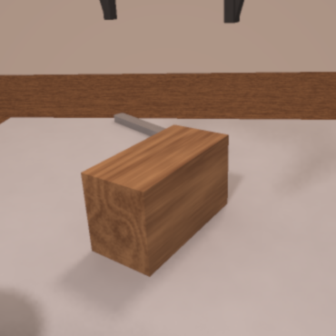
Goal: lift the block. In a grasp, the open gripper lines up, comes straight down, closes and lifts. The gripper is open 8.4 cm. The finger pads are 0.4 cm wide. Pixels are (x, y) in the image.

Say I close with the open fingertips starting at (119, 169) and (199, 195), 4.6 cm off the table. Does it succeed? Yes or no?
Yes
